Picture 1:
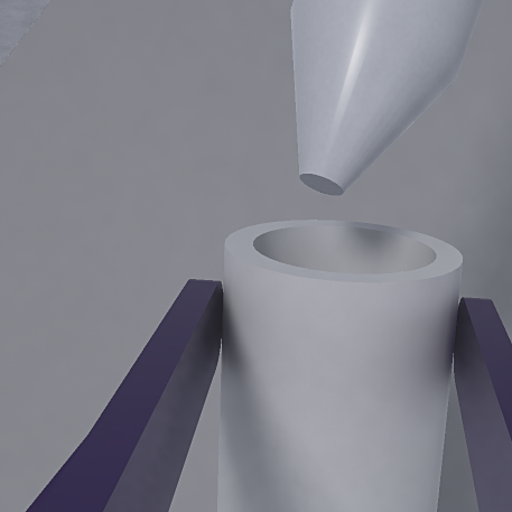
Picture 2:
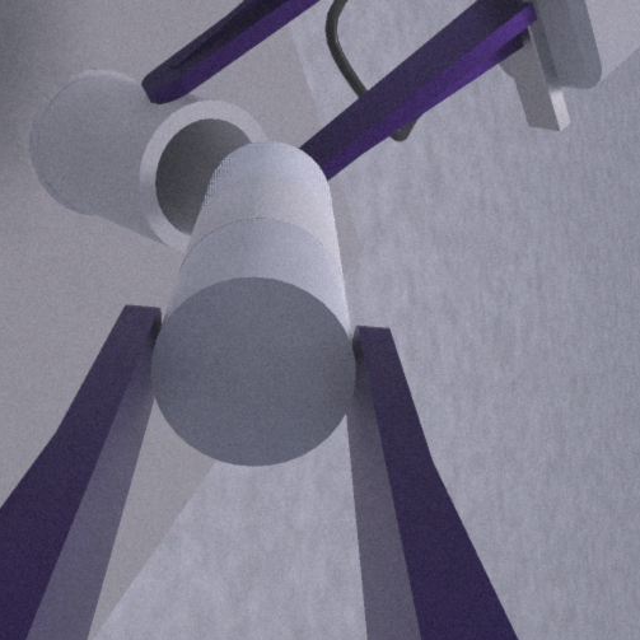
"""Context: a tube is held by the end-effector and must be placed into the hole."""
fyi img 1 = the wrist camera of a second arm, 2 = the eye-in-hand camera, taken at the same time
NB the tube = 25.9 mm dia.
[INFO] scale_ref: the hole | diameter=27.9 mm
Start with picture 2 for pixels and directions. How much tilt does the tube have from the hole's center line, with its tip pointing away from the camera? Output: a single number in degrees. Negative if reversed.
33

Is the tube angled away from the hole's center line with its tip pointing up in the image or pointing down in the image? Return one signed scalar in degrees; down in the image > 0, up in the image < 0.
-12

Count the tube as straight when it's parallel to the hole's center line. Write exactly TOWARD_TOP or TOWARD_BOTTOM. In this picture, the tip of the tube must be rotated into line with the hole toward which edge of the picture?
TOWARD_BOTTOM

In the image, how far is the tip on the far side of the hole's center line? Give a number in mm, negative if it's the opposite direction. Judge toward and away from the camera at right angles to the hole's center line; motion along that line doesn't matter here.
8.8

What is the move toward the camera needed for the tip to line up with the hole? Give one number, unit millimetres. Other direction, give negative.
8.8
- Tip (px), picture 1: (321, 184)
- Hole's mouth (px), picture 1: (345, 247)
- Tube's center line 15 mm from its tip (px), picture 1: (356, 92)
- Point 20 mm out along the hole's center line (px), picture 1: (354, 116)
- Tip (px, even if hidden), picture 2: (271, 179)
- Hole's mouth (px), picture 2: (209, 179)
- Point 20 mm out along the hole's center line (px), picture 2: (256, 194)
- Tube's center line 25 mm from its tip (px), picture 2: (269, 204)
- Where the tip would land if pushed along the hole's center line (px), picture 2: (244, 171)
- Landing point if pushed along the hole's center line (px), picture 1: (317, 261)

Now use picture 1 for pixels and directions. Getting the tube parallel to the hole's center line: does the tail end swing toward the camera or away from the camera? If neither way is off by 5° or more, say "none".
Toward

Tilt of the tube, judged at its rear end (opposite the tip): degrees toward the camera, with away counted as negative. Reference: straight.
-32°
